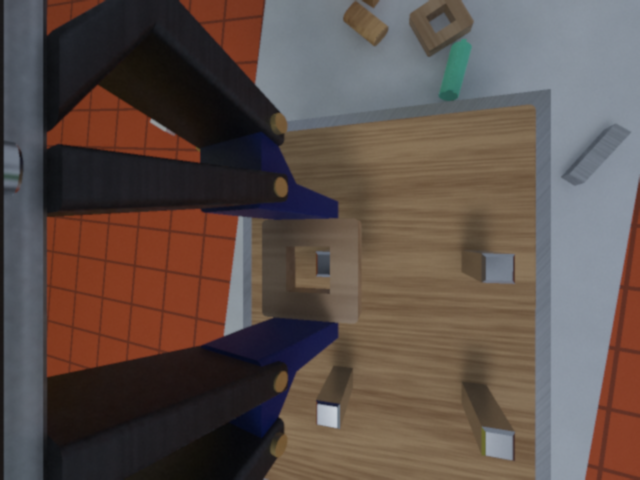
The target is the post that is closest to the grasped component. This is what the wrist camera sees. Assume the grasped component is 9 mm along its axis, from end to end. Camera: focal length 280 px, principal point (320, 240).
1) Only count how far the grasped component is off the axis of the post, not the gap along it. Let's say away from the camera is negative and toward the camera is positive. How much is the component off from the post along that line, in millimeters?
-3.1 mm
